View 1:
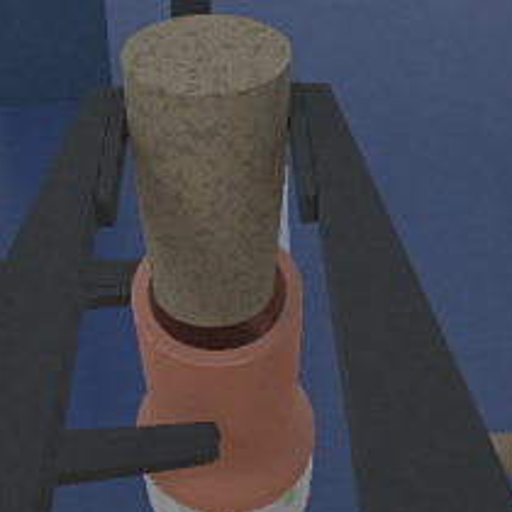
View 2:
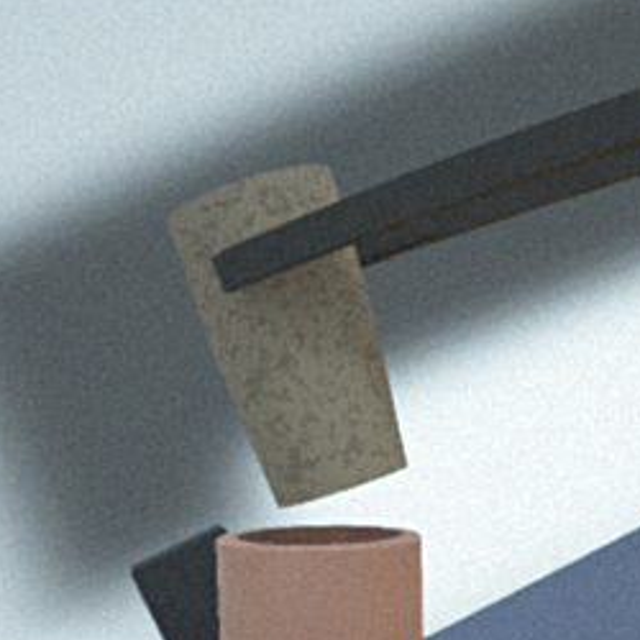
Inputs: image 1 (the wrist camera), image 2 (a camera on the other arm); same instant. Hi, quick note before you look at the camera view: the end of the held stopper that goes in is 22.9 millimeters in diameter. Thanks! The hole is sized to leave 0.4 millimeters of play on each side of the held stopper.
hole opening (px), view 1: [216, 290]
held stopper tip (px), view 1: [213, 286]
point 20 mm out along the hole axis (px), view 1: [213, 222]
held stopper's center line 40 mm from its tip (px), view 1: [206, 73]
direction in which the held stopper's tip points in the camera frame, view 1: [0.00, 0.91, 0.43]
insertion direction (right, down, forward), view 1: [0.00, 0.74, 0.67]
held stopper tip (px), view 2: [343, 486]
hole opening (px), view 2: [319, 534]
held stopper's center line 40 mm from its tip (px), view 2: [256, 219]
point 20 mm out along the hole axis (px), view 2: [316, 393]
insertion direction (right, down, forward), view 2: [0.02, 0.99, 0.16]
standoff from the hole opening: 6.8 mm
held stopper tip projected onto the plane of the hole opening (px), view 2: [344, 534]
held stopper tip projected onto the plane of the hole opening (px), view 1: [214, 308]

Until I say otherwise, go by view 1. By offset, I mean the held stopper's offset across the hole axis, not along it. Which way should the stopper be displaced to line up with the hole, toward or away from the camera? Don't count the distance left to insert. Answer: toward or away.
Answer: away

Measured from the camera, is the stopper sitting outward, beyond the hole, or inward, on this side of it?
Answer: Inward

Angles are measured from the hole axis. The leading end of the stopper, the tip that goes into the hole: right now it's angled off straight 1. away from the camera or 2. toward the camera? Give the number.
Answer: 2

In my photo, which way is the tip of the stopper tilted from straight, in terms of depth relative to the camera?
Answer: Toward the camera

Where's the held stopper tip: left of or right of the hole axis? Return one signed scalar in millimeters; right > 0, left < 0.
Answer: -0.5

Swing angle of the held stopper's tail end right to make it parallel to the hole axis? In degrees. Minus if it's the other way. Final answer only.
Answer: -1

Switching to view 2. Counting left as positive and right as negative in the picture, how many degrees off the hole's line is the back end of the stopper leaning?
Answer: 17°
